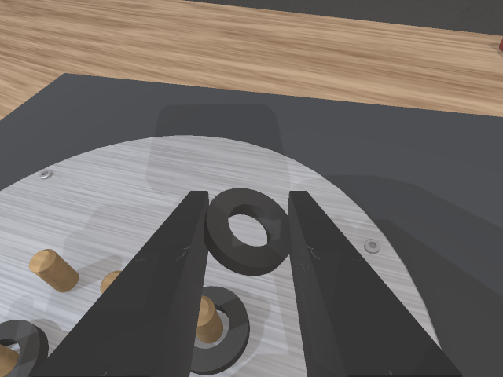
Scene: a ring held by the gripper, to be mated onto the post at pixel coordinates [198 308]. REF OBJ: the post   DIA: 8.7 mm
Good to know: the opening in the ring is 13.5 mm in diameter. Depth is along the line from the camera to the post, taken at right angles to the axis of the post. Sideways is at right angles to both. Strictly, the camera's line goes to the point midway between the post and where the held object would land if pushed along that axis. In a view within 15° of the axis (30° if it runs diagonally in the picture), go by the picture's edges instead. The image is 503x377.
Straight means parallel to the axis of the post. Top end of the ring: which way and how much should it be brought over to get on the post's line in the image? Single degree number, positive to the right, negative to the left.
-24°
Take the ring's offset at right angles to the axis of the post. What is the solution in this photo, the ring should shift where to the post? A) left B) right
A
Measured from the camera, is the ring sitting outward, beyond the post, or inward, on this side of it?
Outward
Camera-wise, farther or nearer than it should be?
Farther
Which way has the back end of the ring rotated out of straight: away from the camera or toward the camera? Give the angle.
Toward the camera, 10°
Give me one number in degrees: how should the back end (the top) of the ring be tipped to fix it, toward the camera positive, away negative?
-10°
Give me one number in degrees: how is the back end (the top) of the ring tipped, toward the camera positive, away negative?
+10°
